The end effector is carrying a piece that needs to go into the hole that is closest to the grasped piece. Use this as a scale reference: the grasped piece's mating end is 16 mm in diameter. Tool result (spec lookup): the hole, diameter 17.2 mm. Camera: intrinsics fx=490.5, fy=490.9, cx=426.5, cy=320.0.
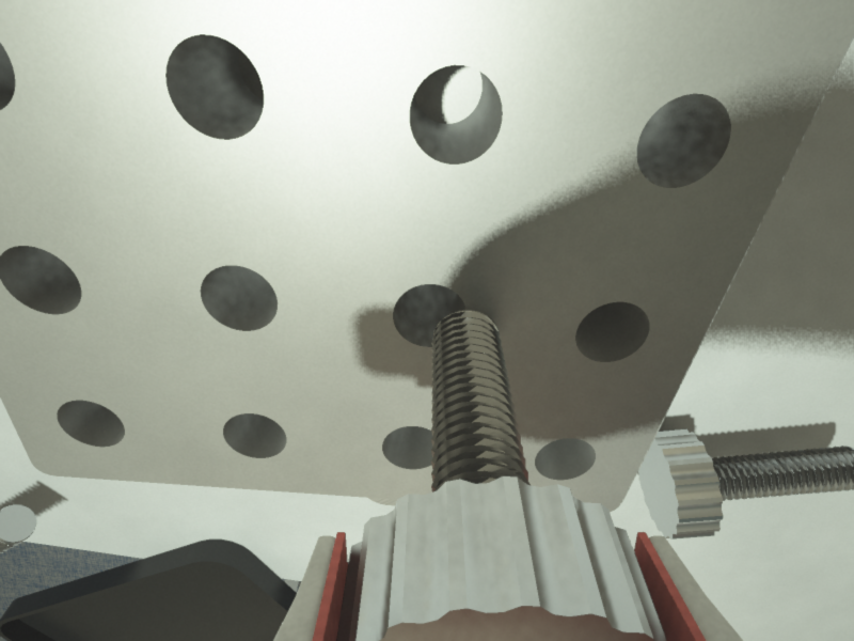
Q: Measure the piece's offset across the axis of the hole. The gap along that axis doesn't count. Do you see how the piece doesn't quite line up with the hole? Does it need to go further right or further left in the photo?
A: It needs to go further left.
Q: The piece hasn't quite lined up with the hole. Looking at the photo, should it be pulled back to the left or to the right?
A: It should be pulled back to the left.
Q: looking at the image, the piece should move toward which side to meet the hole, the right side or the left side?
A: the left side
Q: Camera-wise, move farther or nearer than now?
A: Nearer
